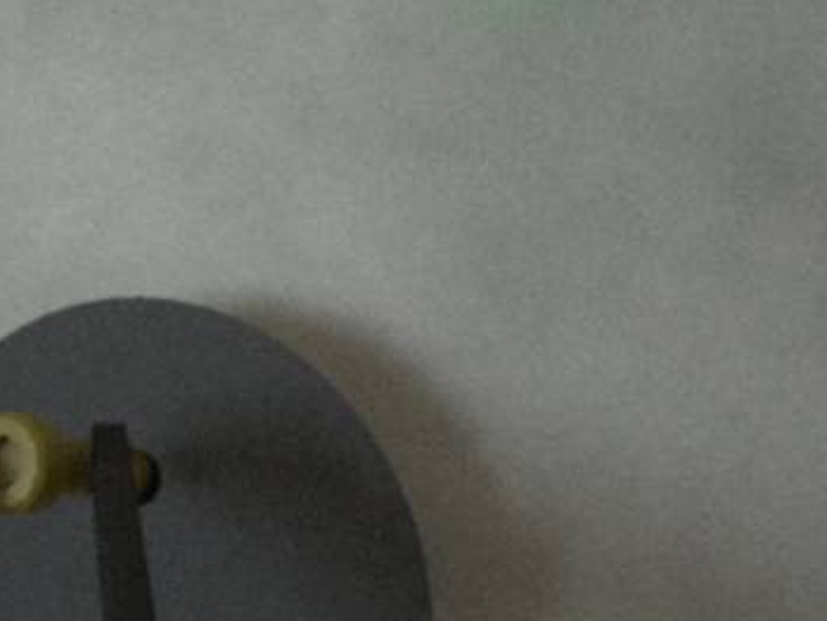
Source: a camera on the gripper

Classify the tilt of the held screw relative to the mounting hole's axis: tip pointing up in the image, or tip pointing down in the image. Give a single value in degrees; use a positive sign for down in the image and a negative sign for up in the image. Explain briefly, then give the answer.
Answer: Tip at [127, 469]
30 mm back along its center line: [43, 464]
If it were straight, that would be at [95, 465]
The difference has a component of 1.2 px up in the image
At about 6.34 px/mm, that's 1.2 / 6.34 = 0.2 mm
Its rear end leans asin(0.2 / 30) = 0° that way
Final answer: 0
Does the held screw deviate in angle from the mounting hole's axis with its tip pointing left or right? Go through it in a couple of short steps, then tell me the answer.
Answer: Tip at [127, 469]
30 mm back along its center line: [43, 464]
If it were straight, that would be at [95, 465]
The difference has a component of 54.0 px left
At about 5.7 px/mm, that's 54.0 / 5.7 = 9.5 mm
Its rear end leans asin(9.5 / 30) = 18° that way, so its tip points right
Final answer: right
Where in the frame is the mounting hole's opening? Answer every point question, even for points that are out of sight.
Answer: [134, 477]
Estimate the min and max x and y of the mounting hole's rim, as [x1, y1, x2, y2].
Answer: [108, 448, 161, 506]
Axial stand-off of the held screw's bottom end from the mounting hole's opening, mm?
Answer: Hard to tell from nearly end-on: probably 4 to 25 mm. A look from the side would help.
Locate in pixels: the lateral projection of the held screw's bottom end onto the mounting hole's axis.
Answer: [124, 476]
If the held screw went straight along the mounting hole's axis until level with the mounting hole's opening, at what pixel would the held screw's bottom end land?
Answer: [137, 470]
